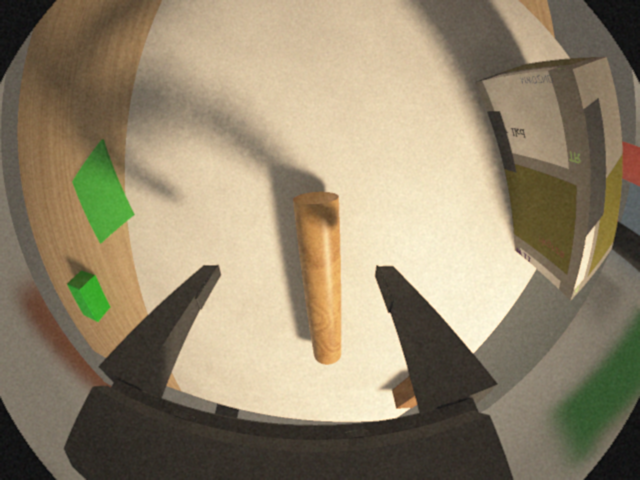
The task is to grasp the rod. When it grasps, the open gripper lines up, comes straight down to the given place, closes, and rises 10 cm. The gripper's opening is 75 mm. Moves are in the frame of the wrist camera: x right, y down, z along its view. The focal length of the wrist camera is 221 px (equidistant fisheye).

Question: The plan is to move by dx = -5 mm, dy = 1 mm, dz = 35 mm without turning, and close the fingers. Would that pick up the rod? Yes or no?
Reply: Yes

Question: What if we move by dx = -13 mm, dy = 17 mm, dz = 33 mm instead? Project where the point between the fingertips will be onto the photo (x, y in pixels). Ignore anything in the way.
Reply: (280, 291)

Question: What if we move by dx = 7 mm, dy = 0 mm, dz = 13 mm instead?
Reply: (310, 267)

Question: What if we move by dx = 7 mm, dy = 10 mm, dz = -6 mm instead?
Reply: (309, 296)

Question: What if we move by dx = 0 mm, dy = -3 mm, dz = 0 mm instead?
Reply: (295, 265)

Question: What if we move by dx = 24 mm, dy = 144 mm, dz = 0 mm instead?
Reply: (337, 461)

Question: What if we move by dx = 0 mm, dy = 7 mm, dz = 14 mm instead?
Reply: (298, 280)

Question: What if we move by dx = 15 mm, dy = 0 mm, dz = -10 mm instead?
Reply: (329, 275)
